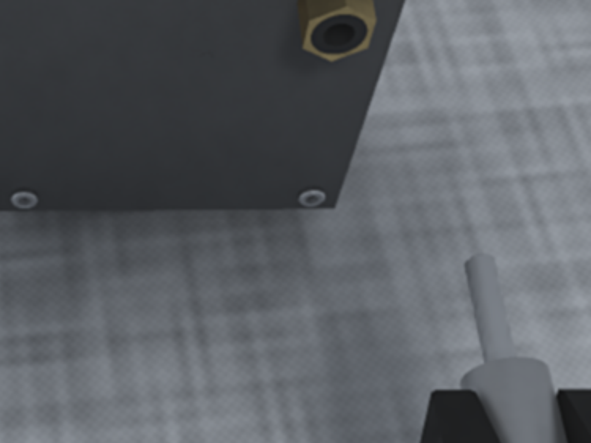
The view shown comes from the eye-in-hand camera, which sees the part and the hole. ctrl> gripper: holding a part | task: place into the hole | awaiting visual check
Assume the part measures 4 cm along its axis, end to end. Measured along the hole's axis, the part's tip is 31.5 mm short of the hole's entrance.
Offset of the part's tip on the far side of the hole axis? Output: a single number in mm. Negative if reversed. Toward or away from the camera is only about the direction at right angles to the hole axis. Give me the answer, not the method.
+13.9

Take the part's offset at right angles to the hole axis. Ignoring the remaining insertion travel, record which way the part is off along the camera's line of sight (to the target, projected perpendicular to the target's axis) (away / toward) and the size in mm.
Away, 13.9 mm

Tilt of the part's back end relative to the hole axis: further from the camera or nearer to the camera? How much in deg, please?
2.0 degrees nearer

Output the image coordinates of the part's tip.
(478, 259)

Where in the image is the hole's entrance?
(338, 34)

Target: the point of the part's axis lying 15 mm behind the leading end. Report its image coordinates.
(499, 357)

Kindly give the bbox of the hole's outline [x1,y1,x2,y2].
[322, 23, 354, 45]

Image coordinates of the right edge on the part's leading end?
(489, 257)

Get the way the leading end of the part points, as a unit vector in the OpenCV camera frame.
[-0.01, -0.87, 0.49]

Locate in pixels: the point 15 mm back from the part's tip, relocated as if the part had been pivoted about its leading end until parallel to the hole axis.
(498, 359)
